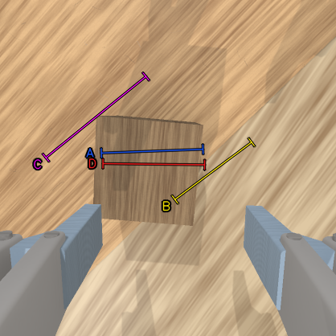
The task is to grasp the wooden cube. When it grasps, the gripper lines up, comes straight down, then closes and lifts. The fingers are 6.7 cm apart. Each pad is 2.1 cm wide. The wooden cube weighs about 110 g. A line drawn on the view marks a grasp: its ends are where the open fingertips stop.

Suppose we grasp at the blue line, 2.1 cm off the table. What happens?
It's held firmly, and lifts cleanly.
